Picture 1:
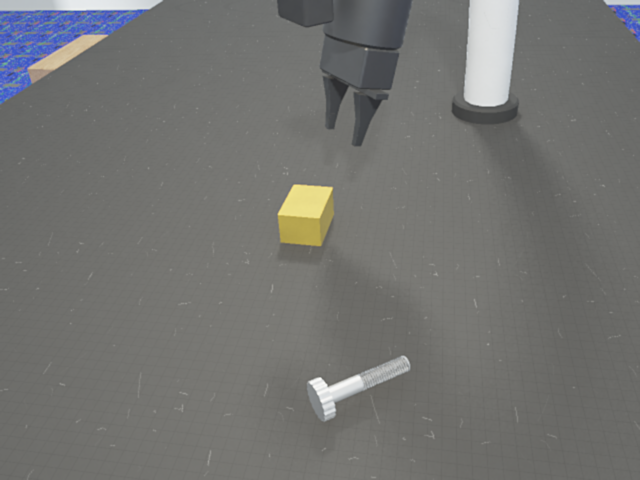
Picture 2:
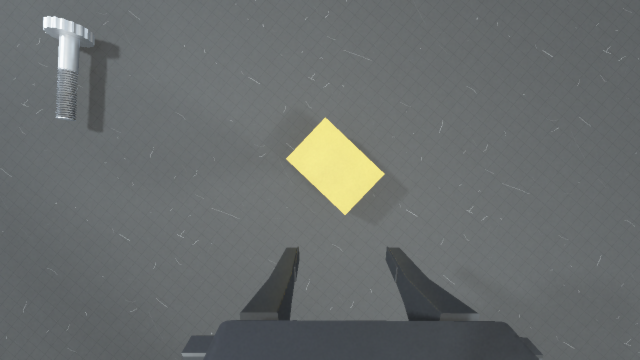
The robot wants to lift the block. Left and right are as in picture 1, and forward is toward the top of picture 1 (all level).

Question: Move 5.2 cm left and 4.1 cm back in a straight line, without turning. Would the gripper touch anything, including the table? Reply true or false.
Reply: false
